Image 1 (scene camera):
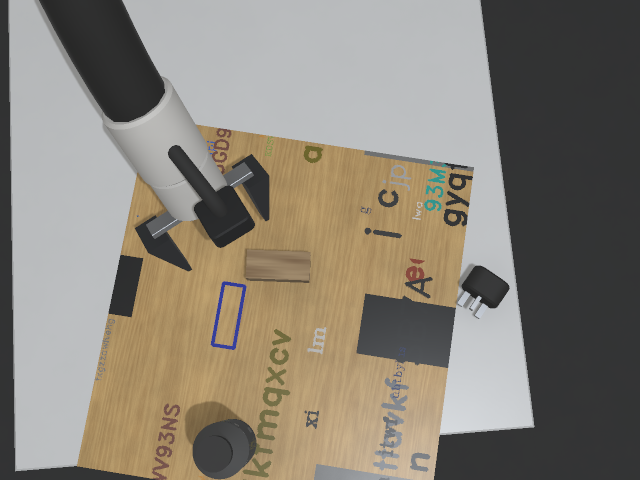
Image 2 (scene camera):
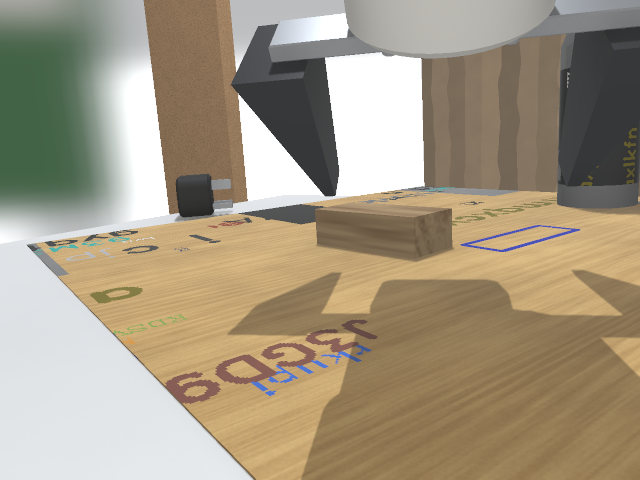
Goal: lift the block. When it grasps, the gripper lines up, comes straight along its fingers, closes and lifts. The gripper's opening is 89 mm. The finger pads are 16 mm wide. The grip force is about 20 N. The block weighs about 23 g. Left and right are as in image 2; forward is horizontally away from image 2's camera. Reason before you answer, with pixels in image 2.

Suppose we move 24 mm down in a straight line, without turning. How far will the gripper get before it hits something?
Path of the gripper's tip: (444, 179) to (445, 236)
Height above the table: 37 mm to 13 mm
Nothing is in the way.
Answer: All the way
